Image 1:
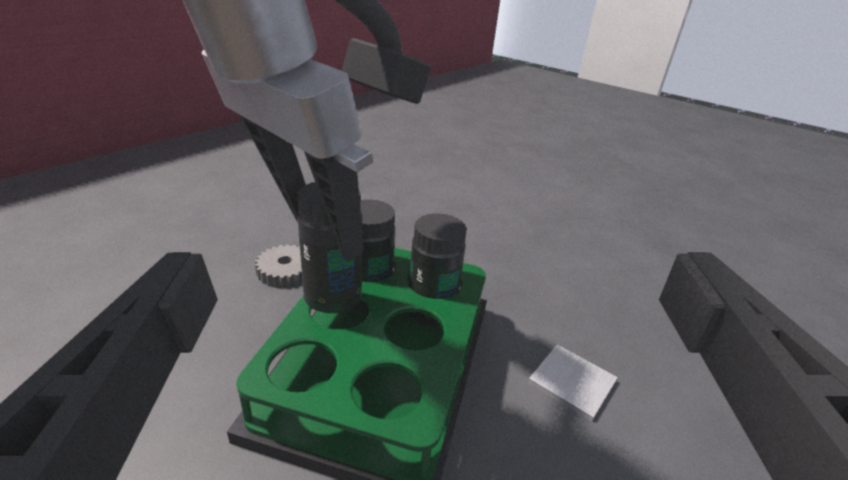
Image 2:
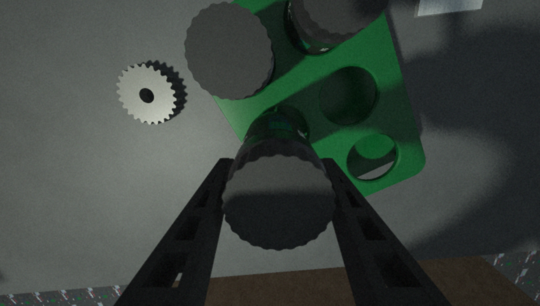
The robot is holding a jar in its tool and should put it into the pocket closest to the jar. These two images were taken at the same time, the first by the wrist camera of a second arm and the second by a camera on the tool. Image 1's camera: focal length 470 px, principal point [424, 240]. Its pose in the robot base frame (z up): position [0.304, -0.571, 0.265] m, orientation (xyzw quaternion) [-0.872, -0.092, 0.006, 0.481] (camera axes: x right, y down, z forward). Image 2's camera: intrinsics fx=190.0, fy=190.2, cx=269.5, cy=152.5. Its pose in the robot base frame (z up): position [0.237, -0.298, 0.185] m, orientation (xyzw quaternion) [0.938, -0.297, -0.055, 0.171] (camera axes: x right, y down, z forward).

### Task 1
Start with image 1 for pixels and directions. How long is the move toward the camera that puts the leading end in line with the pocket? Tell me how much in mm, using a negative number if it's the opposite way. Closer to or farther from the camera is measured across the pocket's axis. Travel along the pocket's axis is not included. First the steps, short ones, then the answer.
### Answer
Image 1: leading end at [333, 296], pocket at [340, 307]
Image 2: leading end at [274, 138], pocket at [281, 133]
Let g be the gap along the axis, d the offset away from image 1's camera, and s the offset to the right in image 1
s ≈ -4.6 mm
In image 1 it looks 8.1 mm out along the axis: 0.76 g + 0.66 d + 0.01 s = 8.1
In image 2 it looks 2.5 mm out along the axis: 0.26 g - 0.72 d - 0.64 s = 2.5
Solving: g = 7.8 mm, d = 3.4 mm
Answer: +3.4
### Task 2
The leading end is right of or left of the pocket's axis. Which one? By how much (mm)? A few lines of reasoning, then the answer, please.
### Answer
Leading end at [333, 296], pocket at [340, 307]
Gap along the axis ≈ 7.7 mm
Pushed straight in, it lands at [333, 304]
Its miss has a component of 6.8 px left
Scale that way ≈ 1.47 px/mm
Offset = 6.8 / 1.47 = 4.6 mm
Answer: 4.6 mm left
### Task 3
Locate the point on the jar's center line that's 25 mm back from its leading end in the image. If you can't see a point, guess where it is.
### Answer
[332, 266]
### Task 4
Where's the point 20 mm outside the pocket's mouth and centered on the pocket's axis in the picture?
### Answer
[339, 285]
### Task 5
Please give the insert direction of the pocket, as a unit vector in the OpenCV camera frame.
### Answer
[-0.08, 0.84, 0.54]
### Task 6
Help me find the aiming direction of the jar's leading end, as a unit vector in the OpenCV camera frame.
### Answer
[-0.08, 0.84, 0.54]
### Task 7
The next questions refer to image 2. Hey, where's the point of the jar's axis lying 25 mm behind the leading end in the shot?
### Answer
[274, 150]
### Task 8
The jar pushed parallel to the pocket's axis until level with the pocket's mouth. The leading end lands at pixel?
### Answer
[274, 135]
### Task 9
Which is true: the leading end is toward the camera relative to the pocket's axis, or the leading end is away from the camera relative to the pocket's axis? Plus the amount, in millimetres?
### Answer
0.9 mm away
